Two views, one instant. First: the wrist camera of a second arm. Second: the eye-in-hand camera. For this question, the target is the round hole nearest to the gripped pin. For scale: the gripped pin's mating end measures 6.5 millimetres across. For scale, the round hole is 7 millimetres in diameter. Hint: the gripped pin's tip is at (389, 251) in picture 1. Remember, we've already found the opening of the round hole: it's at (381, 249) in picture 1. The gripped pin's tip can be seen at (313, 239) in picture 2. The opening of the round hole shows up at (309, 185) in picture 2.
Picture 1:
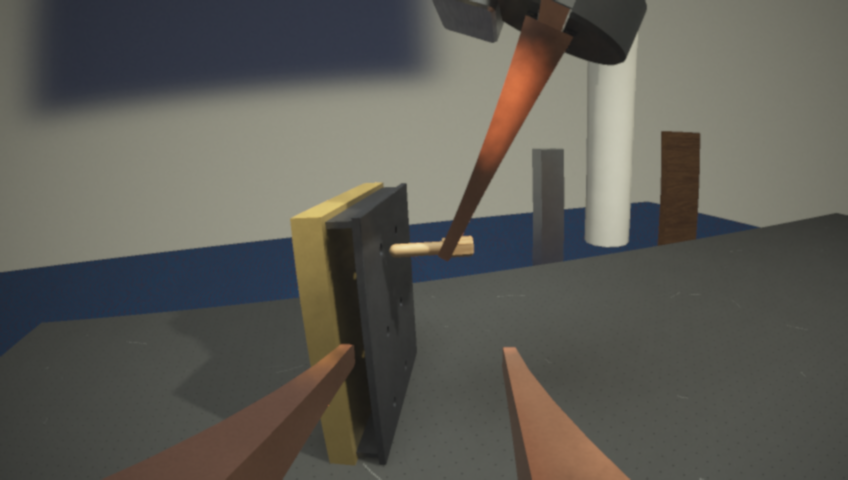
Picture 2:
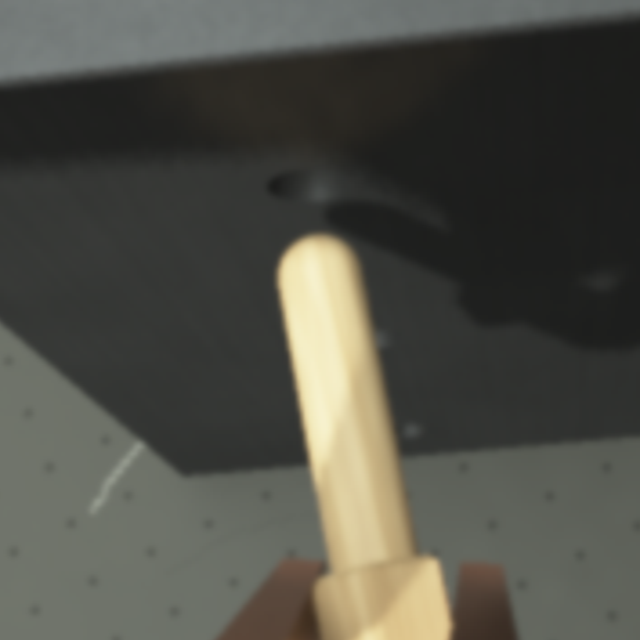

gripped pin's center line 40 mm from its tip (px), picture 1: (469, 246)
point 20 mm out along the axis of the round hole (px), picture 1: (420, 248)
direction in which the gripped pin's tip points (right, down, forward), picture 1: [-1.00, 0.06, 0.00]
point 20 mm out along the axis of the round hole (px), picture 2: (323, 431)
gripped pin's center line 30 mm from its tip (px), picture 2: (386, 620)
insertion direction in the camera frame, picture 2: [-0.07, -0.93, 0.37]
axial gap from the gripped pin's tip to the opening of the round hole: 4.3 mm
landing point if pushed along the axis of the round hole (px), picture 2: (311, 189)
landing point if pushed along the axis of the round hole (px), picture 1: (381, 251)
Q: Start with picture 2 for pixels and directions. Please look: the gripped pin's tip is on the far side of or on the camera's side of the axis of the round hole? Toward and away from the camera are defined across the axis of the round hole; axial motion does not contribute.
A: far side
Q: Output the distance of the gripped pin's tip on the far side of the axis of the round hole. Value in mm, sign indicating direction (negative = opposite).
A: 0.9
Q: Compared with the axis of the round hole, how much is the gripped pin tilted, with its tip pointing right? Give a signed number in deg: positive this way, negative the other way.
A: -7
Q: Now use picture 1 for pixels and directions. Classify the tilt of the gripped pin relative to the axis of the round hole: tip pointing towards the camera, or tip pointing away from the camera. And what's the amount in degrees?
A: towards, 7 degrees
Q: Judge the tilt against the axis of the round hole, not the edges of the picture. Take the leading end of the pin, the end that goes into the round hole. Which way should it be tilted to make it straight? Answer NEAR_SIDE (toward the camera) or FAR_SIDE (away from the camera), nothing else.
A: FAR_SIDE
